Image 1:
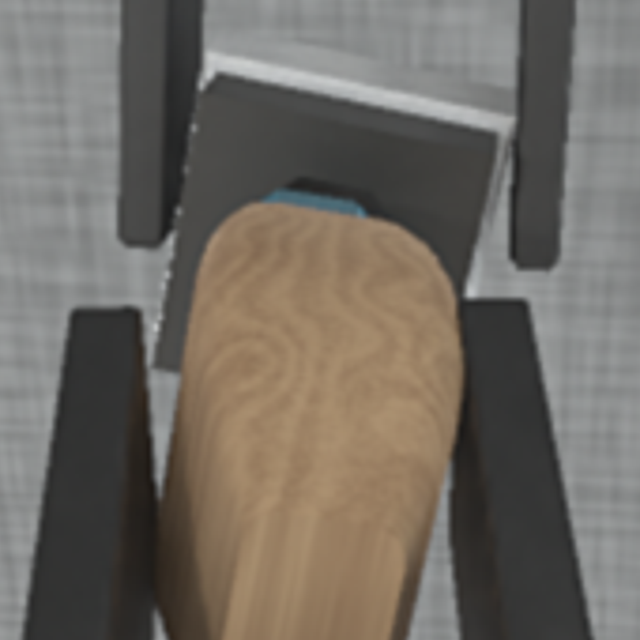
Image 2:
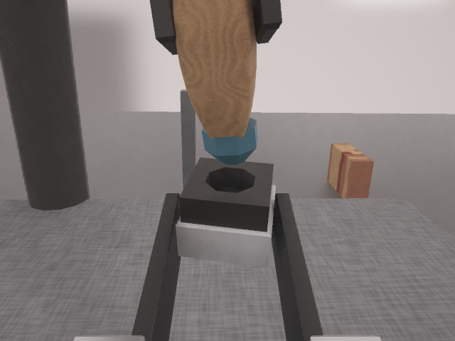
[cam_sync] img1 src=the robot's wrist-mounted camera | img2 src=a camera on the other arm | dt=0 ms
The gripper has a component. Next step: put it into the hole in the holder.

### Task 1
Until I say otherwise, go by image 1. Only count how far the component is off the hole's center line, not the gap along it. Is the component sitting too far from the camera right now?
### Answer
No
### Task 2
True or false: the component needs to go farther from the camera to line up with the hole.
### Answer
True
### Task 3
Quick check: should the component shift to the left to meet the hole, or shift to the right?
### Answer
It should shift to the right.
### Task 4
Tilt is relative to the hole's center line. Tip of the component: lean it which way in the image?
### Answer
Right
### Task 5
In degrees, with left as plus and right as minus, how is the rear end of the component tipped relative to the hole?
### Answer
-7°
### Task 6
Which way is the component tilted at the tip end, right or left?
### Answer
Left
